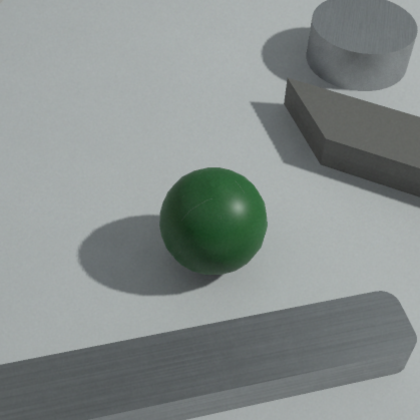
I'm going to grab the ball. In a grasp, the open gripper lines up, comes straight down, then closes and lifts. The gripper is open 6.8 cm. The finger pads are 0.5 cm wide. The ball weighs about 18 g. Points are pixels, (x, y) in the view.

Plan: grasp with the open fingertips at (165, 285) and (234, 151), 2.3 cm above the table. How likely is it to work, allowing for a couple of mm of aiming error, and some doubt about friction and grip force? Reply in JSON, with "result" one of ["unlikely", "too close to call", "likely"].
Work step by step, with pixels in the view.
Way in: clear.
The fingers overlap it by 1.6 cm from their tips.
Width at the pads: 3.6 cm
Once gripped, the pads press on it about 10° from head-on.
Weight: about 18 g
Center of mass: (213, 221), 0.4 cm horizontally from the middle of where it's gripped
The pads can hold that.
Answer: {"result": "likely"}
